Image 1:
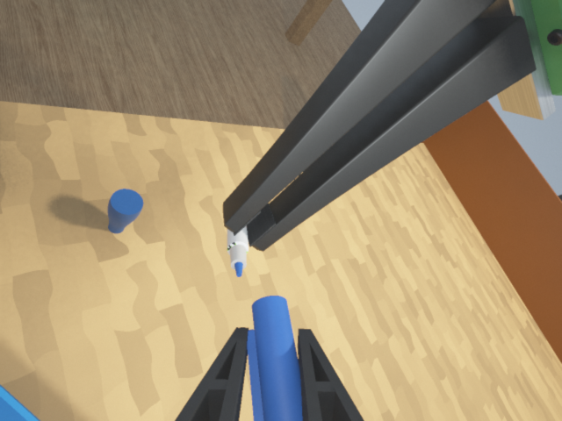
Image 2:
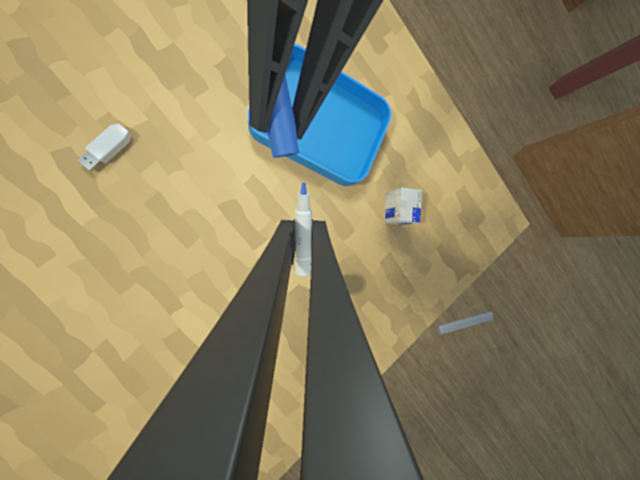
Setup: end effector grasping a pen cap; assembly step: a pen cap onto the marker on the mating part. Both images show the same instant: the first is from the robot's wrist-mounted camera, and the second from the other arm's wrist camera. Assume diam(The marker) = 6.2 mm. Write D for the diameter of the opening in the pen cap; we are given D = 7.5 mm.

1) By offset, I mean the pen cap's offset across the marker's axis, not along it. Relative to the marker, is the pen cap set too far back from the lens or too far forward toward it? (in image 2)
Too far forward toward the lens, 5 mm.

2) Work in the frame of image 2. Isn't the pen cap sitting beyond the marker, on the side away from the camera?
No

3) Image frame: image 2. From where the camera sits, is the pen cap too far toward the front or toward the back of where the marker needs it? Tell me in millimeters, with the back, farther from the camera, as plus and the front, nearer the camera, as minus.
-5 mm

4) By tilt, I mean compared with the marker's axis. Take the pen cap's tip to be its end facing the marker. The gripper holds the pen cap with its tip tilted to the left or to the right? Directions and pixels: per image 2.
The tip is tilted to the right.

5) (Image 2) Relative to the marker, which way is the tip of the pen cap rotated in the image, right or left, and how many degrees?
Right, 11 degrees

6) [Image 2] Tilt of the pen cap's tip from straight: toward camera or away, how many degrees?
Toward, 10°

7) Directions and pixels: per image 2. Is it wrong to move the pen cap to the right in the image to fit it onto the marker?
No

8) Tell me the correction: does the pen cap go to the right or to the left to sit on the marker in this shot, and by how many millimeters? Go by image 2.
To the right, 7 millimeters

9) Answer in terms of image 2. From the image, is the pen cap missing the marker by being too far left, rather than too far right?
Yes
